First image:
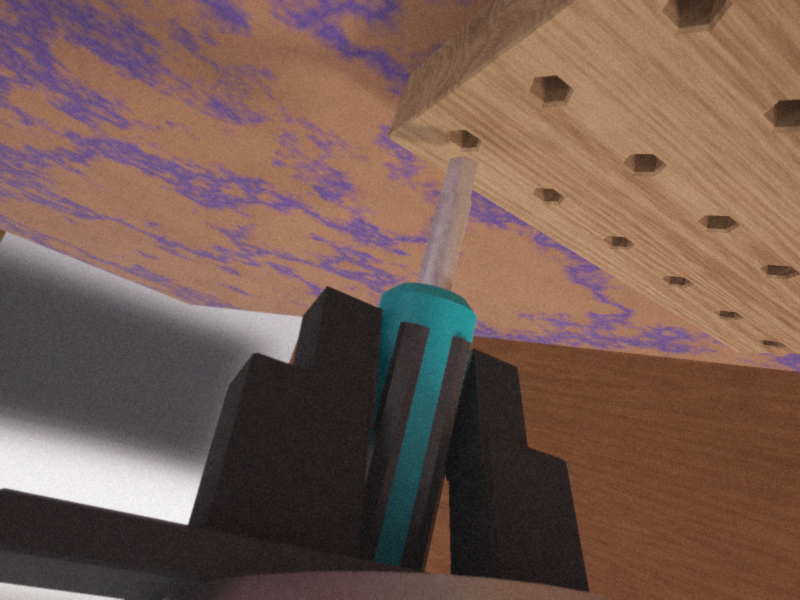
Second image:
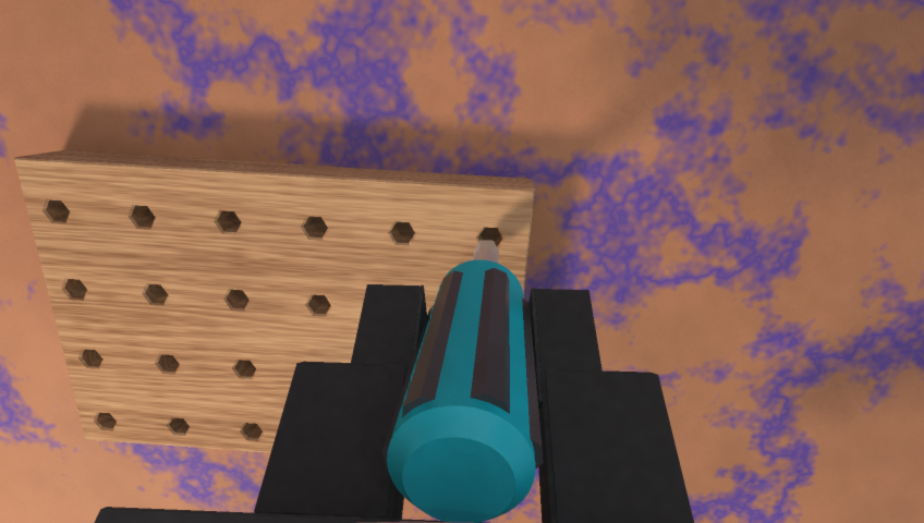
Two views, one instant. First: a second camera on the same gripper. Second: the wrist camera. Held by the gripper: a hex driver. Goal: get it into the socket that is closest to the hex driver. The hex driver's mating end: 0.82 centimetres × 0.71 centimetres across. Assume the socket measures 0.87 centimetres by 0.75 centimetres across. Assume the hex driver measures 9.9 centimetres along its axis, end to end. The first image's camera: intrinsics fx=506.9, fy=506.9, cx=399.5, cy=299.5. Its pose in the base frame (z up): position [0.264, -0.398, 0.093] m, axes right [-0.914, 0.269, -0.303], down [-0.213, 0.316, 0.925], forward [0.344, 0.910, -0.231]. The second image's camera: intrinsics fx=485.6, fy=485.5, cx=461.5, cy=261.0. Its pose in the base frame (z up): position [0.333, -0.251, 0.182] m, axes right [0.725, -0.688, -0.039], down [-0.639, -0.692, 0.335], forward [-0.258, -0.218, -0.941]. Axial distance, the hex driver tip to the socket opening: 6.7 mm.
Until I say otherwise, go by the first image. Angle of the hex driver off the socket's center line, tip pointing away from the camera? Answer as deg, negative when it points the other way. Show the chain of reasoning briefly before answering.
If it were straight, the hex driver would be seen about 60° from end-on
It's seen about 60° from end-on
Its back end leans 60 - 60 = 0°
Final answer: 0
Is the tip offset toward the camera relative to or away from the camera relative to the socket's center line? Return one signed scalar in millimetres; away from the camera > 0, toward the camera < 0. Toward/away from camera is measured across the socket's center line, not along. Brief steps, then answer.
The first image: tip at [463, 164], socket at [462, 141]
The second image: tip at [486, 249], socket at [490, 238]
Let g be the gap along the axis, d the offset away from the first image's camera, and s the offset to the right in the first image
s ≈ 2.0 mm
In the first image it looks 5.1 mm out along the axis: 0.85 g + 0.53 d = 5.1
In the second image it looks 3.6 mm out along the axis: 0.29 g - 0.9 d + 0.33 s = 3.6
Solving: g = 6.7 mm, d = -1.1 mm
Final answer: -1.1
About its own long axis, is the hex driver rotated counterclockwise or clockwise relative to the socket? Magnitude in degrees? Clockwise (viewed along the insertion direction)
counterclockwise, 2°
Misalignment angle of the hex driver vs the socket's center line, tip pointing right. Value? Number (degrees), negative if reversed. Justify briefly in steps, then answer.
Tip at [463, 164]
50 mm back along its center line: [416, 357]
If it were straight, that would be at [403, 354]
The difference has a component of 13.4 px right
At about 4.43 px/mm, that's 13.4 / 4.43 = 3.0 mm
Its back end leans asin(3.0 / 50) = 3° that way, so its tip points left
Final answer: -3
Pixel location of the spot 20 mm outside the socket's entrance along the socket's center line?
[440, 210]
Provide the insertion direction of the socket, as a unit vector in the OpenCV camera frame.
[0.30, -0.92, 0.23]
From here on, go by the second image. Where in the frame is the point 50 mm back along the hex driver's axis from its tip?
[478, 322]
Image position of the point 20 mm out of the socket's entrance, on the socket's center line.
[491, 257]
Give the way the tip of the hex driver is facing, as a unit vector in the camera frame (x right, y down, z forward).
[0.09, -0.37, 0.93]
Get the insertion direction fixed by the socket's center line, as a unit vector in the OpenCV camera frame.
[0.04, -0.34, 0.94]
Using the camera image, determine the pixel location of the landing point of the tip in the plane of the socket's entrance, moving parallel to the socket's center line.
[486, 243]
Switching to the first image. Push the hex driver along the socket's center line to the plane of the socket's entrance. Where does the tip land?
[471, 141]
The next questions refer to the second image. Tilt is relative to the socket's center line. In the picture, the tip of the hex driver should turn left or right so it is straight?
left
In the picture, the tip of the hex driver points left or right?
right
